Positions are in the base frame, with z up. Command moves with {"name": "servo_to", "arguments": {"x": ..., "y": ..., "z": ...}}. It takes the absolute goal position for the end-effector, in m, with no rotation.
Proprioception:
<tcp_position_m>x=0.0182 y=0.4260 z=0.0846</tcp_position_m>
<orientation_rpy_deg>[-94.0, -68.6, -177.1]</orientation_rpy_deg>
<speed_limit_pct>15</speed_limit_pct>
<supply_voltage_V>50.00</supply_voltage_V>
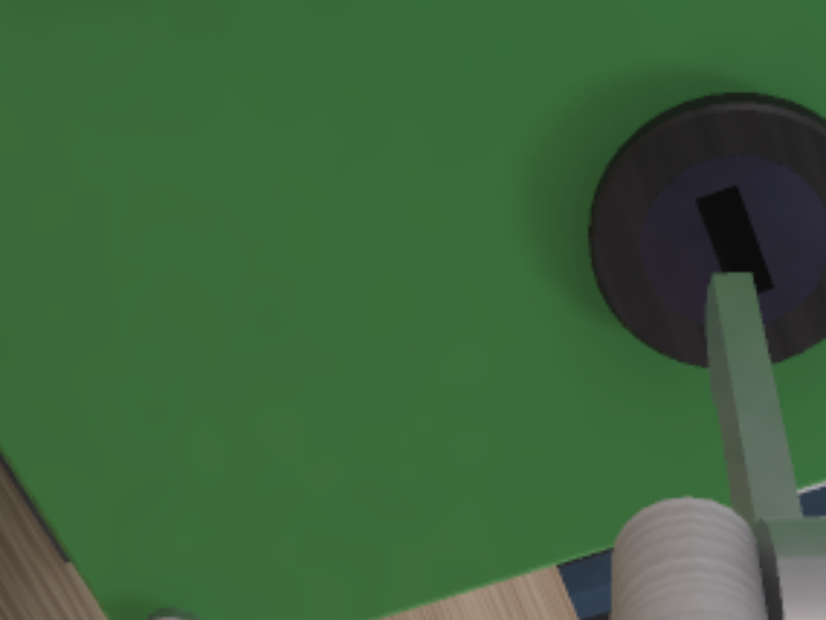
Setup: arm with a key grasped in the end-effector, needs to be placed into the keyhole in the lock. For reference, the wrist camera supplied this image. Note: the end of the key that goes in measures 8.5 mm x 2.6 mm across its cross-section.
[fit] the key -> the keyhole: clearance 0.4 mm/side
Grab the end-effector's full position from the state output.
x=0.0182 y=0.4260 z=0.0846
